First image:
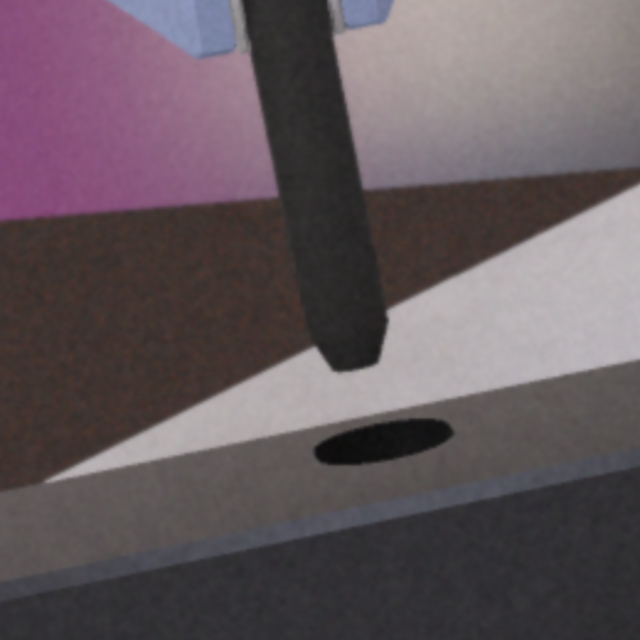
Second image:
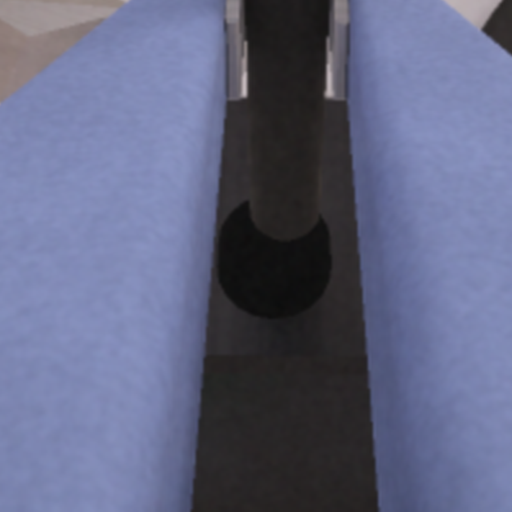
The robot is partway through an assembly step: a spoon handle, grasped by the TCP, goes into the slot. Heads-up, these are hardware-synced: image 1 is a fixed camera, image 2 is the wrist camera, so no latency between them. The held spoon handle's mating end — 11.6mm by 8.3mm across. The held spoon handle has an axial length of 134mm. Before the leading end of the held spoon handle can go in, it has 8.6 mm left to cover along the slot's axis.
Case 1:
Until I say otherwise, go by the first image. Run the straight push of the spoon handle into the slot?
Yes. It's lined up and straight, so guide it straight in.
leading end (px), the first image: (354, 363)
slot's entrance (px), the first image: (383, 441)
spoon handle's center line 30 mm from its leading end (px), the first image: (297, 76)
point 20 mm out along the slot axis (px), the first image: (346, 253)
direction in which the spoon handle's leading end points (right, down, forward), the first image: [0.18, 0.95, 0.26]
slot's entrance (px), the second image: (274, 253)
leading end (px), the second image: (285, 215)
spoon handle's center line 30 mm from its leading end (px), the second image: (286, 56)
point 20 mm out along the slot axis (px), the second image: (273, 160)
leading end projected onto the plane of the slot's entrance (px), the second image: (285, 253)
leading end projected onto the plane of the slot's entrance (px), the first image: (370, 444)
